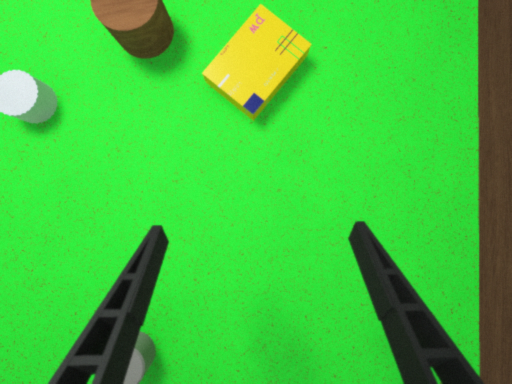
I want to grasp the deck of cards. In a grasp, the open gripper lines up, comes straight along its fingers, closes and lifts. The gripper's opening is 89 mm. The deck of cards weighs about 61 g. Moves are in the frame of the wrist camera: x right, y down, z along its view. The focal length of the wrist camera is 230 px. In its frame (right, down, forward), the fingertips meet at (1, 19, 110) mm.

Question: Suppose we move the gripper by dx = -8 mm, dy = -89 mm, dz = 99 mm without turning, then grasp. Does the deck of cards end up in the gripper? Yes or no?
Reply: No

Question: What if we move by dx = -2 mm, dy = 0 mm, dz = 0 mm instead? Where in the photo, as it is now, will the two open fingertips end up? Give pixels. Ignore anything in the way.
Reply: (160, 233) and (346, 230)

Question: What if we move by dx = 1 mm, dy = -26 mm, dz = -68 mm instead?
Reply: (22, 156) and (510, 148)

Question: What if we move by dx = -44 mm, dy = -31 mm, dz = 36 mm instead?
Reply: (118, 173) and (258, 171)

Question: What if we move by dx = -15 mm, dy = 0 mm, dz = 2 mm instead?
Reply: (137, 232) and (319, 229)

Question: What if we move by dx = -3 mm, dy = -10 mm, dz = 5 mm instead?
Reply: (163, 211) and (341, 208)

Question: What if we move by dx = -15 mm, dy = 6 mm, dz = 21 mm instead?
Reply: (153, 237) and (308, 234)

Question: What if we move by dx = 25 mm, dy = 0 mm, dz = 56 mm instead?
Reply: (230, 219) and (353, 217)

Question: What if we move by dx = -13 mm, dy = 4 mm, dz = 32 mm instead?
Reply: (165, 230) and (309, 228)
